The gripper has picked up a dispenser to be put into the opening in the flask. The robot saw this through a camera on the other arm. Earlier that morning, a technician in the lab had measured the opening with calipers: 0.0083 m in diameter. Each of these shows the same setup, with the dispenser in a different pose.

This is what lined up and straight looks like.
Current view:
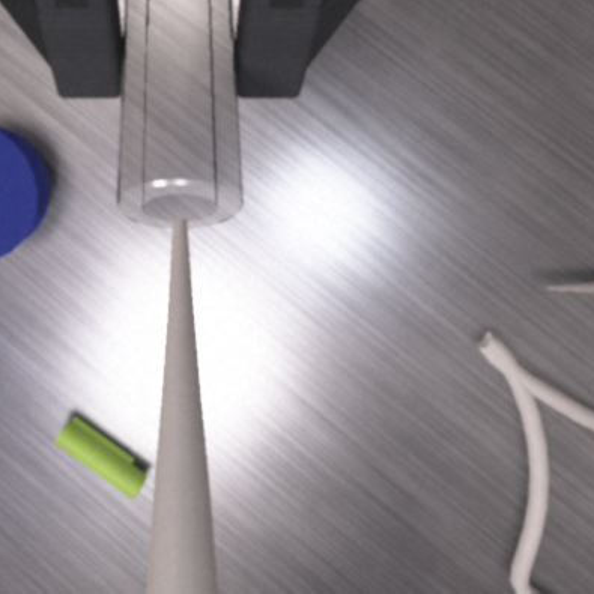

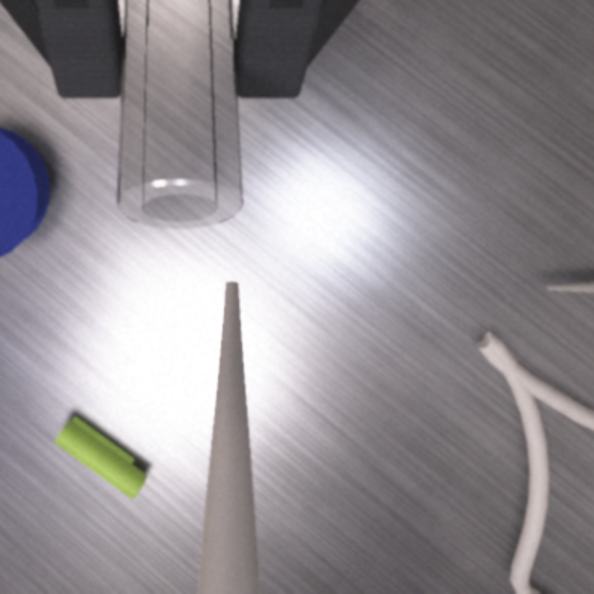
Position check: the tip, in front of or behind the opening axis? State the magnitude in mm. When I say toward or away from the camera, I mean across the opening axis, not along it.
2.8 mm behind

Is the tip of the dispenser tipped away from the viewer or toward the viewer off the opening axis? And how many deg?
6.6° away

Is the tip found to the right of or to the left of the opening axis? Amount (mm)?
5.5 mm right

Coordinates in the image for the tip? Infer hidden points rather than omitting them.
(232, 283)

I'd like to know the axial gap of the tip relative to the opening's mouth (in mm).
7.8

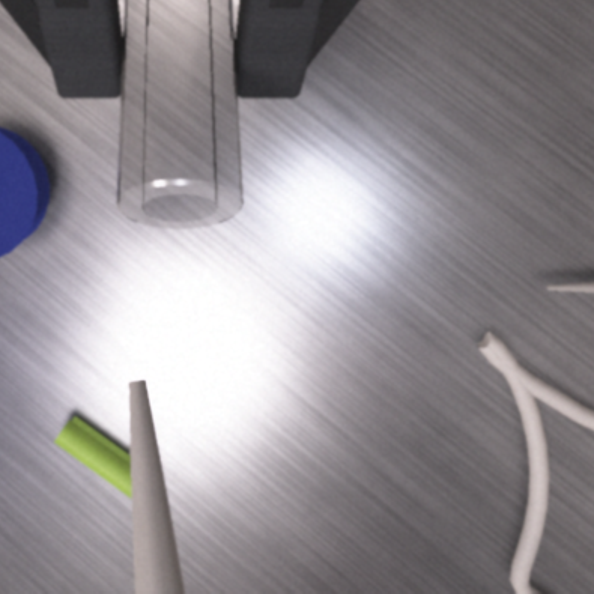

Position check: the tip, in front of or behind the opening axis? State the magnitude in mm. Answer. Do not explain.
10.2 mm in front

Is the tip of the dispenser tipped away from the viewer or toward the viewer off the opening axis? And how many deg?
1.6° away

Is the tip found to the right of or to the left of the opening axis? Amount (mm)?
3.9 mm left

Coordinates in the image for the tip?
(137, 380)

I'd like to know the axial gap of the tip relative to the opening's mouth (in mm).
19.3

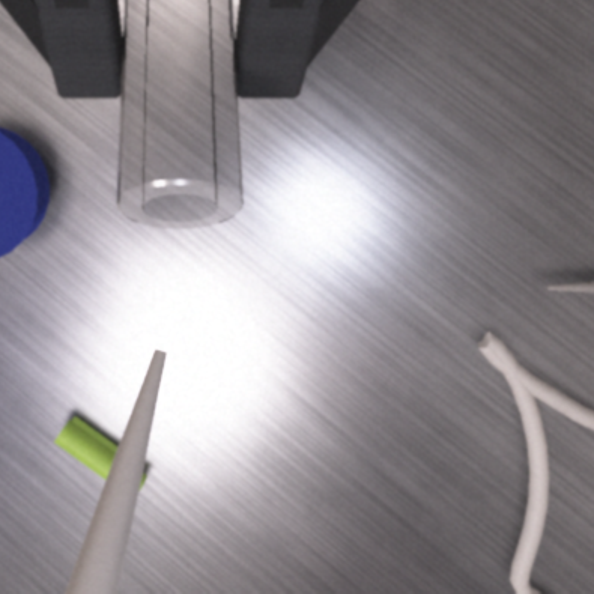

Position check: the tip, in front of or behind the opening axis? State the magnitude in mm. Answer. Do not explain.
3.2 mm behind

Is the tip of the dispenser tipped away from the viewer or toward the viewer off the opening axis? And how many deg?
0.1° away

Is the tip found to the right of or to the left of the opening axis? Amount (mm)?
2.0 mm left

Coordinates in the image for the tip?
(161, 350)

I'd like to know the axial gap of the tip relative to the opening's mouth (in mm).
14.8

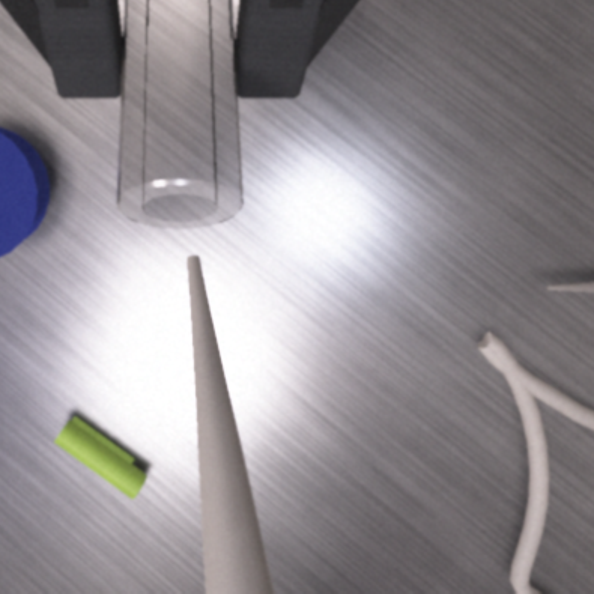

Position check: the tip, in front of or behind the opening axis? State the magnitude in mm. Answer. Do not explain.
3.5 mm behind

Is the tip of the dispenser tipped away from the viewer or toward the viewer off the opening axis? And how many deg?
5.9° away

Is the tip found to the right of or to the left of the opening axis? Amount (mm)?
1.4 mm right

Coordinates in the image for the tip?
(192, 257)

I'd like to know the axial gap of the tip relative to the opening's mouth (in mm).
4.5

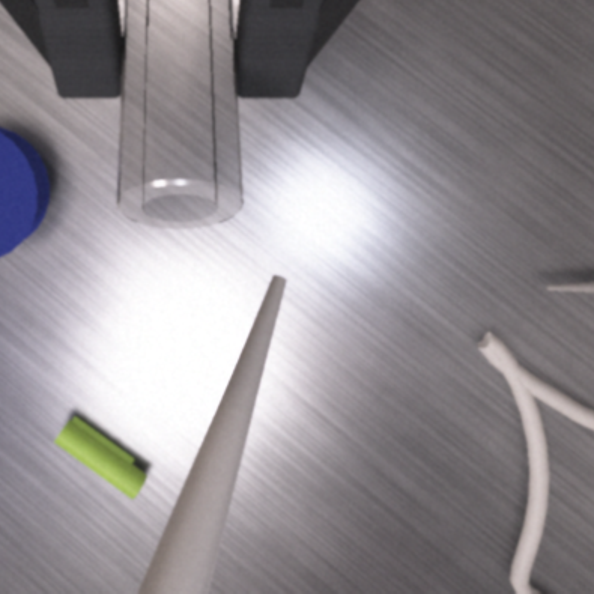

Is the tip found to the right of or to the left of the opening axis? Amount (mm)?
10.4 mm right

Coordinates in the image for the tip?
(279, 277)

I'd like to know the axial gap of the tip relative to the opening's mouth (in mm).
8.0

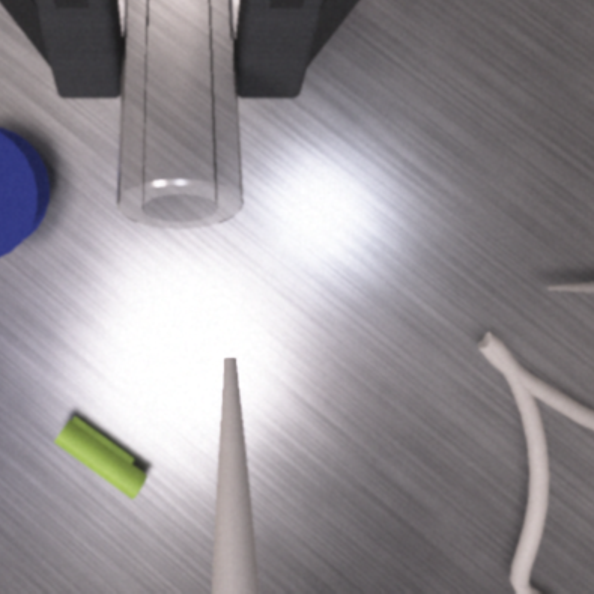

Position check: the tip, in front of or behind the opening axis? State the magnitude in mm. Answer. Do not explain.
5.0 mm behind

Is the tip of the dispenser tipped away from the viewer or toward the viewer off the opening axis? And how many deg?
0.8° toward

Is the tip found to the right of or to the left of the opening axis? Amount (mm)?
5.1 mm right

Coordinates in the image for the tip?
(230, 357)

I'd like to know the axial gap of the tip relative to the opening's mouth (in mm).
15.3

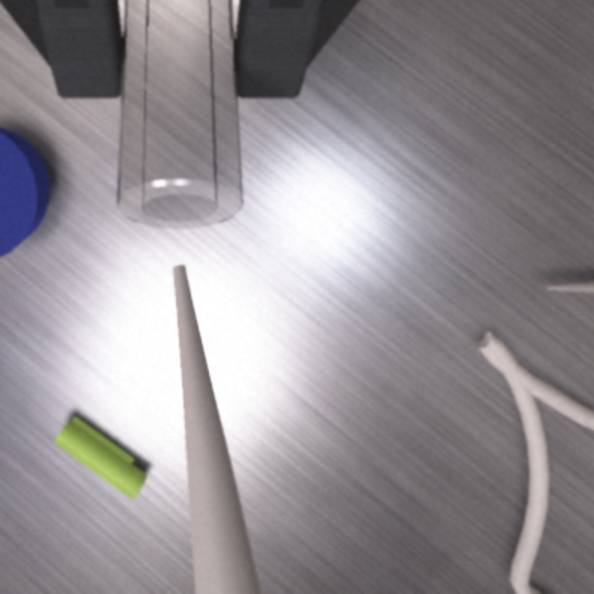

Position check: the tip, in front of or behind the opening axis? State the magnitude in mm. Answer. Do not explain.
2.1 mm behind

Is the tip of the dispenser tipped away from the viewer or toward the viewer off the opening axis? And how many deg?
2.8° away

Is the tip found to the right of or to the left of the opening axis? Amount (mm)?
0.2 mm left

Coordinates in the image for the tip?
(178, 266)

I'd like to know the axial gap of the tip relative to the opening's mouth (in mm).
6.0
